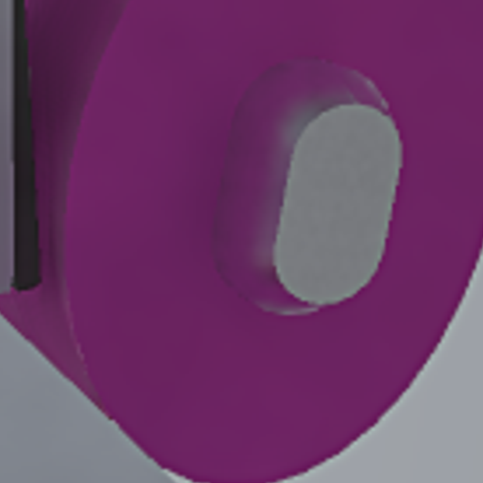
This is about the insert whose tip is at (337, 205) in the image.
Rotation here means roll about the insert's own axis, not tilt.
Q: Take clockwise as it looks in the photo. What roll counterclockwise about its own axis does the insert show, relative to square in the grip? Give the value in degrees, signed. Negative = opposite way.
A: -13

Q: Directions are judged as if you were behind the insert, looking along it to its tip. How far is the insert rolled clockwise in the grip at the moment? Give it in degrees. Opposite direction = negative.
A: -13
